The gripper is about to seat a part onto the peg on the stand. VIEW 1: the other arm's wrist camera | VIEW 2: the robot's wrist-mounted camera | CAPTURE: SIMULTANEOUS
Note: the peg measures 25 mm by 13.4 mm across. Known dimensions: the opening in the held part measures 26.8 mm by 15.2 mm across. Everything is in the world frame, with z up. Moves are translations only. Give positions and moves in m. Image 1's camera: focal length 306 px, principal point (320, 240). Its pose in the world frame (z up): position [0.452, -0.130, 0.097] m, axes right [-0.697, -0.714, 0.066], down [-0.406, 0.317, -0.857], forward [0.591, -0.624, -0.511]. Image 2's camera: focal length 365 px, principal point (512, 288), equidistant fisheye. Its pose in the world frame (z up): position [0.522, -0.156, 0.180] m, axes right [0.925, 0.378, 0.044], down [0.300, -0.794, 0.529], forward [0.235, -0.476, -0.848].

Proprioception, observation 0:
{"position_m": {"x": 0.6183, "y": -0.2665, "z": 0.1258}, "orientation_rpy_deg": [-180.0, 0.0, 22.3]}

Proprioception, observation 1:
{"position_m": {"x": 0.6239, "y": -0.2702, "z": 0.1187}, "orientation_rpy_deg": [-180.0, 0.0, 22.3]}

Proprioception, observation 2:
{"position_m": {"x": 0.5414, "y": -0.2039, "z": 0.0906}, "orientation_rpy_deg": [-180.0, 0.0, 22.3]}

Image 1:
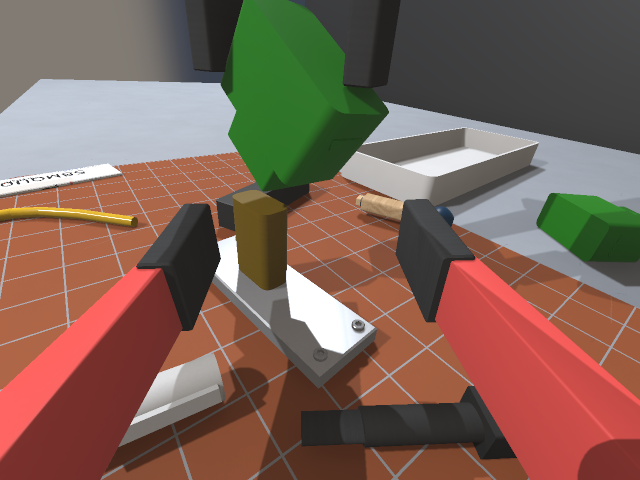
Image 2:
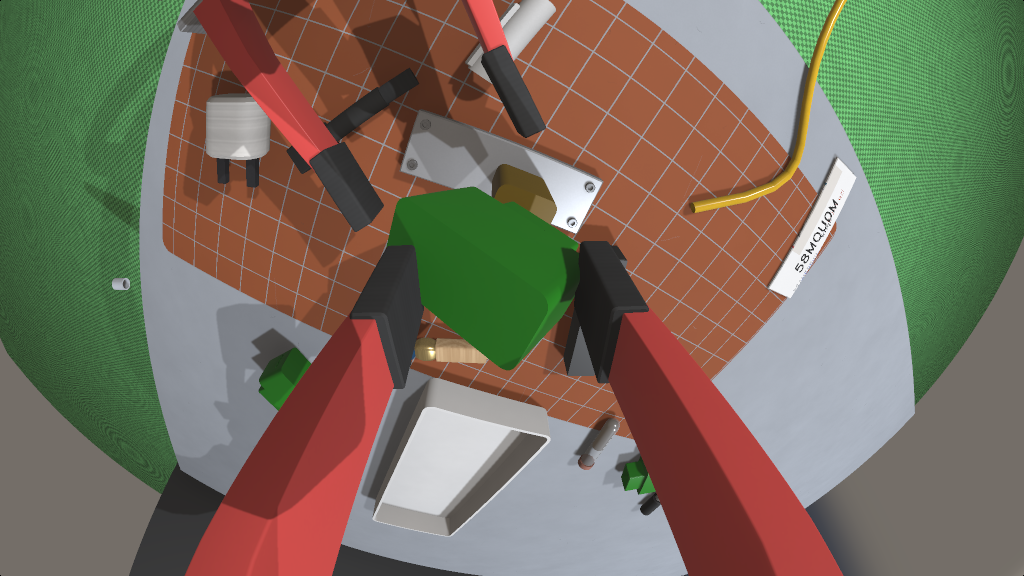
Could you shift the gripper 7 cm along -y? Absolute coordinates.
{"x": 0.5414, "y": -0.2739, "z": 0.0906}
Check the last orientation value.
[-180.0, 0.0, 22.3]
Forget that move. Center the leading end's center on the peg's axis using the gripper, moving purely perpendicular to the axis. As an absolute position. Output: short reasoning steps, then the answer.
Now at {"x": 0.5414, "y": -0.2039, "z": 0.0906}
Move by {"x": -0.0055, "y": 0.0064, "z": 0.0000}
x: 0.5414 - 0.0055 = 0.5359
y: -0.2039 + 0.0064 = -0.1975
z: 0.0906 + 0.0000 = 0.0906
Answer: {"x": 0.5359, "y": -0.1975, "z": 0.0906}
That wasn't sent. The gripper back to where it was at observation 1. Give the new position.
{"x": 0.6239, "y": -0.2702, "z": 0.1187}
